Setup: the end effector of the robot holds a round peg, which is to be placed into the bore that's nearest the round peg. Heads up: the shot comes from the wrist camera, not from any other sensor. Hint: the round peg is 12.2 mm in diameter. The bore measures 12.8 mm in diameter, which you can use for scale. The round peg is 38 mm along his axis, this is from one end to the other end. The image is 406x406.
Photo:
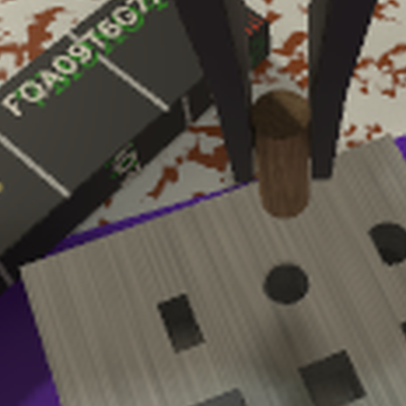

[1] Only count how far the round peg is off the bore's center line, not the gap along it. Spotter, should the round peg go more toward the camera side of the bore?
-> Yes

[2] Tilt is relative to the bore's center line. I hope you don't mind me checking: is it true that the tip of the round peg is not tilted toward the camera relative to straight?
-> Yes
